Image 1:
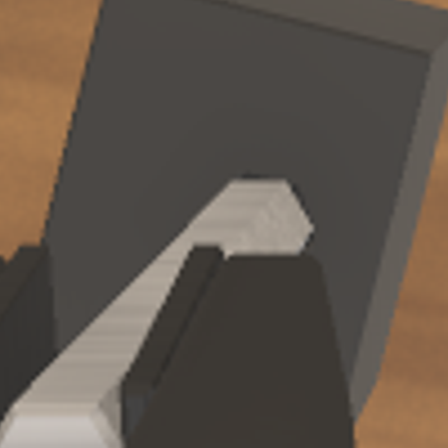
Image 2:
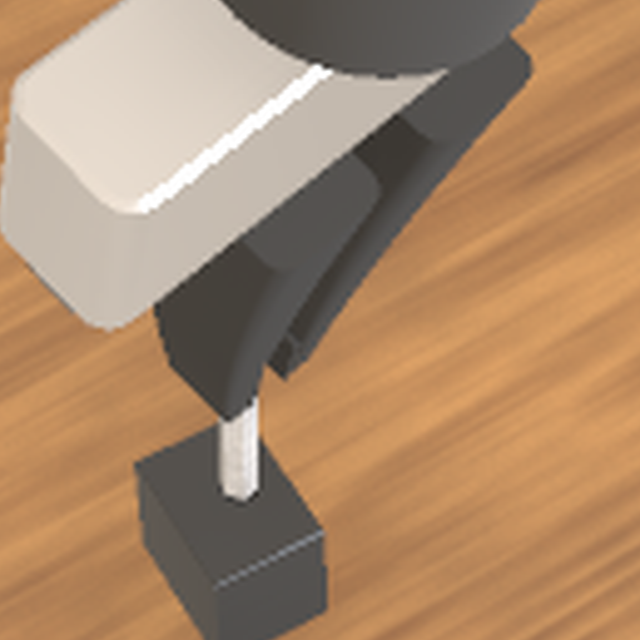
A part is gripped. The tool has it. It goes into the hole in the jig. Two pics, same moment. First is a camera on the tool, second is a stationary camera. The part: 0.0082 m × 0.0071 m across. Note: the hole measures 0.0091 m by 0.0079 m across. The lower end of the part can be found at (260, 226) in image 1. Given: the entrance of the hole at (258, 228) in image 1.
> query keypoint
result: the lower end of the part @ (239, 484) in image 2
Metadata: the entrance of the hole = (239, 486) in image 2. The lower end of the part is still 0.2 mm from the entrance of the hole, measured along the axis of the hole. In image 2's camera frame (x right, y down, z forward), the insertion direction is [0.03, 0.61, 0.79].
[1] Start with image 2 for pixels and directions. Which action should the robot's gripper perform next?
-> Twist the part 14.2 degrees clockwise, as seen from its tail end. Then guide it straight in.
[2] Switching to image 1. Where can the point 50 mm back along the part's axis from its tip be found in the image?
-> (103, 417)
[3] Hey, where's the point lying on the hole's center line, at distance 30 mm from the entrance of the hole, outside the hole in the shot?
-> (170, 318)
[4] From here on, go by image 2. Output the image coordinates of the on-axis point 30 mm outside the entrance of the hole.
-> (235, 406)
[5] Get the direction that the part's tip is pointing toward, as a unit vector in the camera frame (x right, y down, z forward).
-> [0.01, 0.61, 0.79]
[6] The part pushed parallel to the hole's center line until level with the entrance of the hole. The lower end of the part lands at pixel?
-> (239, 485)
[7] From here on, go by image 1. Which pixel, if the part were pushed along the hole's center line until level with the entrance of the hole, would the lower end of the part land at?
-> (260, 225)
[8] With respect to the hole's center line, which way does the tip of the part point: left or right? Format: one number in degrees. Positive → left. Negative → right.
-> 0.9
